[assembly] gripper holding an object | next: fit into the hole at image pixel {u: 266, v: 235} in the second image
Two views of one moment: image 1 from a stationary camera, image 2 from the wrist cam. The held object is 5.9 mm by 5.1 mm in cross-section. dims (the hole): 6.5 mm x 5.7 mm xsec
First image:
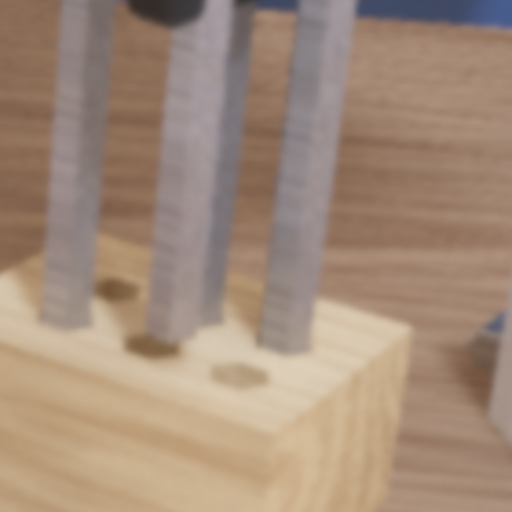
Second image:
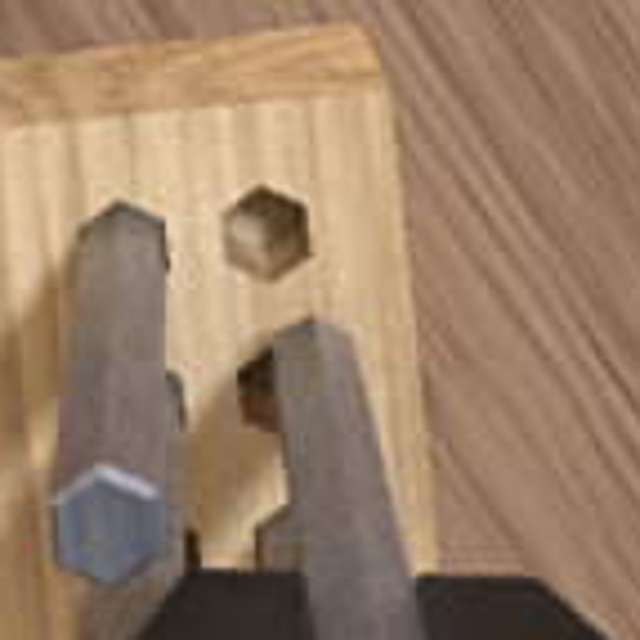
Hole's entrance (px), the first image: (239, 375)
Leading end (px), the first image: (171, 332)
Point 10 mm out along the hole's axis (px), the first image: (250, 283)
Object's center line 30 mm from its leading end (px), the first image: (200, 39)
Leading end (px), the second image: (311, 357)
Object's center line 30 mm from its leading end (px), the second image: (353, 582)
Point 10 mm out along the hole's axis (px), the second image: (273, 286)
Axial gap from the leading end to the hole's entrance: 3.4 mm
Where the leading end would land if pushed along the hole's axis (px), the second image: (308, 337)
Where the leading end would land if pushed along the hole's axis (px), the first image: (168, 362)
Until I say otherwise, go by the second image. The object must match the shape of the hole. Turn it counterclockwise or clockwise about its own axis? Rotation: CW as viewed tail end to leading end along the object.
Counterclockwise
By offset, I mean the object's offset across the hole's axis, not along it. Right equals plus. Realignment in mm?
-1.6 mm
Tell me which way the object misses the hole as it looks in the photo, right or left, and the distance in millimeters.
Right, 1.6 millimeters
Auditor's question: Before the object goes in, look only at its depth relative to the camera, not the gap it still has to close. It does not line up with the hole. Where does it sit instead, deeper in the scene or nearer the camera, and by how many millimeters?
Deeper in the scene, 7.0 mm
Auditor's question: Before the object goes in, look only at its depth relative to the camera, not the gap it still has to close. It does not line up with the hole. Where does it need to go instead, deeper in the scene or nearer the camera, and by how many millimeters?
Nearer the camera, 7.0 mm
